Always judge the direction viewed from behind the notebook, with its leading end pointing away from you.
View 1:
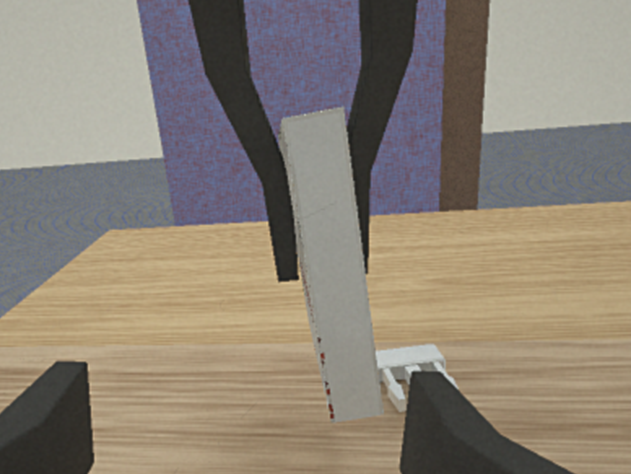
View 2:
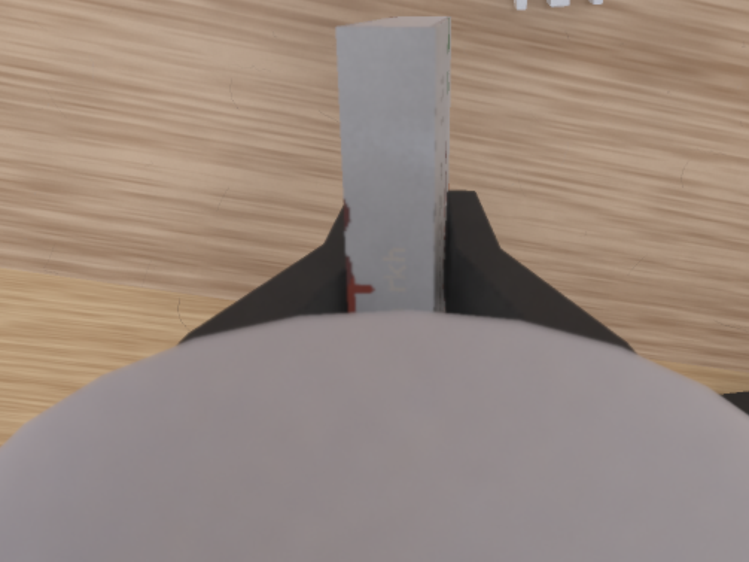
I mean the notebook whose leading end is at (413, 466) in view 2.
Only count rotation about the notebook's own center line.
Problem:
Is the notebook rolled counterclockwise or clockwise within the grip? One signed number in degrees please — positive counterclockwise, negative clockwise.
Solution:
-5
